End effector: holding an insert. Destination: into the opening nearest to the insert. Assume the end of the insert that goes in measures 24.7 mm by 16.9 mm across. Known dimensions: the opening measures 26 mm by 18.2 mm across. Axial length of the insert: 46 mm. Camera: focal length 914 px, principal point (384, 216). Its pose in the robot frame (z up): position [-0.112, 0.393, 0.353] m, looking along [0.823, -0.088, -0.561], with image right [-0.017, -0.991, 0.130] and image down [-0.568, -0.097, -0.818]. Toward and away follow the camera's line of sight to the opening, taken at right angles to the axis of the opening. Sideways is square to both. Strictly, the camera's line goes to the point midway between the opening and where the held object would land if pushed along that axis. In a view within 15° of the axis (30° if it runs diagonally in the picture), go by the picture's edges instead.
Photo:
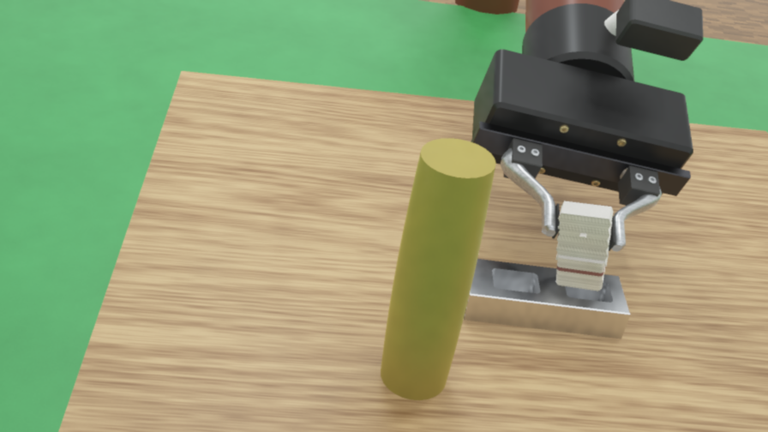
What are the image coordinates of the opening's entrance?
(588, 289)
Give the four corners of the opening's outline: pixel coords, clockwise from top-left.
(562, 276), (608, 282), (613, 302), (567, 297)
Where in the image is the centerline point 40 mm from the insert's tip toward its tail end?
(585, 219)
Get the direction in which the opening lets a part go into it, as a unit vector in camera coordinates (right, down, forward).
[-0.13, 0.82, 0.56]
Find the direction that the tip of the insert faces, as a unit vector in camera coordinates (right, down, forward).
[0.05, 0.82, 0.56]
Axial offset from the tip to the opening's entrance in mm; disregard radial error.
7.1 mm
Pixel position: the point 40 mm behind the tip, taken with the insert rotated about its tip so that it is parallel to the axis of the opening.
(599, 220)
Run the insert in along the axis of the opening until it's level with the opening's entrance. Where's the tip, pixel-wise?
(576, 289)
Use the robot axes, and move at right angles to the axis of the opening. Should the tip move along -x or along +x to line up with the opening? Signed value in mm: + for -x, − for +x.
-0.4
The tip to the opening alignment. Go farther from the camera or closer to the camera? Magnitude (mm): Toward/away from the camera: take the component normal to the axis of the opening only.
farther, 2.8 mm
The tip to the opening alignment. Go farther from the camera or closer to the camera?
farther
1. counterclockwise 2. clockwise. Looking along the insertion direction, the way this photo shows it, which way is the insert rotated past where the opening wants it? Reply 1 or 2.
2
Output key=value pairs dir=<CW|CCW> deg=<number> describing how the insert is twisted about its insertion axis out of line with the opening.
dir=CW deg=15.3
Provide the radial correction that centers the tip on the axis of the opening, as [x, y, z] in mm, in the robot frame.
[0.4, -6.4, 0.0]
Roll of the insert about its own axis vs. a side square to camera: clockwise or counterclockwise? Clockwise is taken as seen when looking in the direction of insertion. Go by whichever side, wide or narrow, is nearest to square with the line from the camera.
clockwise
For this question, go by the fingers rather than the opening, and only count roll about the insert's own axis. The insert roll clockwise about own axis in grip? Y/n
yes
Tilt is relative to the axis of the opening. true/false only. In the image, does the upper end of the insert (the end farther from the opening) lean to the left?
true
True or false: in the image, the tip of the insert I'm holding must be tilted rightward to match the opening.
False
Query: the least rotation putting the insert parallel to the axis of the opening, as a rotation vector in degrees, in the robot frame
[10, 0, 0]
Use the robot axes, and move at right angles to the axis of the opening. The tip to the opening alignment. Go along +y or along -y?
-y
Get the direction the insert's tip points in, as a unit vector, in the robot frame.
[-0.01, -0.18, -0.98]
